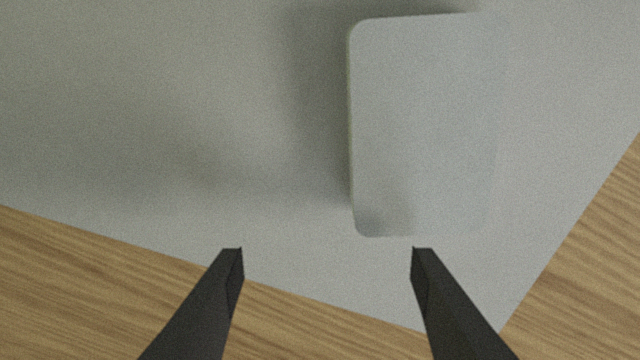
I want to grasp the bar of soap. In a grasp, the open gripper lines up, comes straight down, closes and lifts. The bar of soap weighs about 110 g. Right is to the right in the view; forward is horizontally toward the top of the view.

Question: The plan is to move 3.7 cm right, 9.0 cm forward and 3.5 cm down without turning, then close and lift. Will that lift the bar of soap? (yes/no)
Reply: yes

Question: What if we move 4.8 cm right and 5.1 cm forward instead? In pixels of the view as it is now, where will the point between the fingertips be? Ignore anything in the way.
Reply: (459, 144)

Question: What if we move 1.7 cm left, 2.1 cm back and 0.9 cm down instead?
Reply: (289, 290)

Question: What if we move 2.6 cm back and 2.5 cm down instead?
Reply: (326, 279)

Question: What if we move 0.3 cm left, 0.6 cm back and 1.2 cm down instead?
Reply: (320, 258)

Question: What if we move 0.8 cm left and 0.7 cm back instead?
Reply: (307, 277)

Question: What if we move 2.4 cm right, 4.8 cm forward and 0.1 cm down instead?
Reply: (393, 149)
